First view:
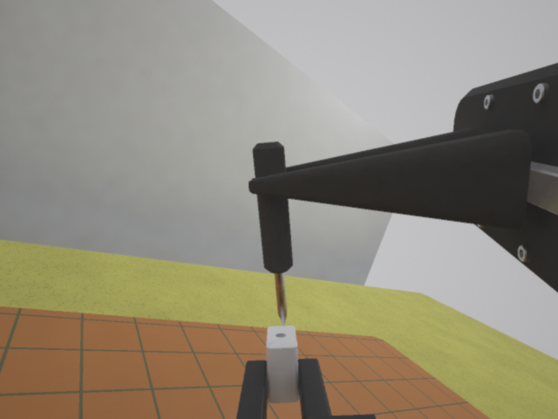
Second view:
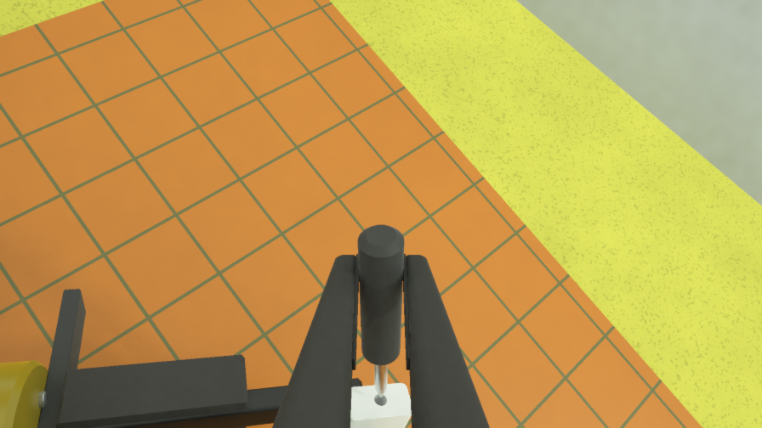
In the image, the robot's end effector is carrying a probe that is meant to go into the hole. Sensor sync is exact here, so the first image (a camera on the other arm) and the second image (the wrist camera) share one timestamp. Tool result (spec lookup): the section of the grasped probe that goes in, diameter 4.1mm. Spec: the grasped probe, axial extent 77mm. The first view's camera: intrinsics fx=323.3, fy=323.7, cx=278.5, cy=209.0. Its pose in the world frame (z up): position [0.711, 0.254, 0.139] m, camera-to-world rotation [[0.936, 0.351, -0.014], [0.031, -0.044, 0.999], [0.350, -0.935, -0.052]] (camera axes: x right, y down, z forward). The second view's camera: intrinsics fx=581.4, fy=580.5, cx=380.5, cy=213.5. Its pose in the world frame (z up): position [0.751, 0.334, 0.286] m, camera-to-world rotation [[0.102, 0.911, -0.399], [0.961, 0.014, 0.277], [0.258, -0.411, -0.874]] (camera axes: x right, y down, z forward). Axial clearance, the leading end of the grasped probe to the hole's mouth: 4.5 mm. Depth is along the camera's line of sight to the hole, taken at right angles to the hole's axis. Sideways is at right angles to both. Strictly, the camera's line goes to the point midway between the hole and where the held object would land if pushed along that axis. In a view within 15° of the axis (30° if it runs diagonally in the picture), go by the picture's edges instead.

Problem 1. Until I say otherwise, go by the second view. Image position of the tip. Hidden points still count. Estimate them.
(380, 396)

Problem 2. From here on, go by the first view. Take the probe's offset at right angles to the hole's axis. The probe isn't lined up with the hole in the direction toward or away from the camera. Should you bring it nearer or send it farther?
Farther

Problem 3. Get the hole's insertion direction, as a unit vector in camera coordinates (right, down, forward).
[0.03, 1.00, 0.01]

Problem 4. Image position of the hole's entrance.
(280, 335)

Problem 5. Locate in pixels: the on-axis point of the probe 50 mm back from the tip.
(273, 212)

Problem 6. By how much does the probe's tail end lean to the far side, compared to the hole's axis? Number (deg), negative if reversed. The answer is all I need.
-13

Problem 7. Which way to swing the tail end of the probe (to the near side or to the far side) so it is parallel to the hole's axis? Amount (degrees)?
Far side, 13°

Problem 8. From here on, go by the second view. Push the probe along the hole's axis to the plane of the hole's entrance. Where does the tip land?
(378, 403)

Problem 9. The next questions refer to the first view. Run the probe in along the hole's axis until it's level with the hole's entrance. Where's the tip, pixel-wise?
(284, 336)

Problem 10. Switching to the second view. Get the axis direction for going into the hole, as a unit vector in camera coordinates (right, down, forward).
[-0.23, 0.73, 0.65]

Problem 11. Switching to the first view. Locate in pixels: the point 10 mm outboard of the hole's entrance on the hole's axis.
(280, 312)

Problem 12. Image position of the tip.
(283, 325)

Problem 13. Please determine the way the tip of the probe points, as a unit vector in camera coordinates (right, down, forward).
[0.08, 0.97, 0.24]

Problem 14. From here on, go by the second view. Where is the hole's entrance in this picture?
(380, 399)

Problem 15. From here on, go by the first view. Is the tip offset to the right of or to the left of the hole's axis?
Right

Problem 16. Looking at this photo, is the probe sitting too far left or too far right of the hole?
It's sitting too far right.

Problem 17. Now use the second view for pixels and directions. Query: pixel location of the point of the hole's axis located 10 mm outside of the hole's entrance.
(387, 384)
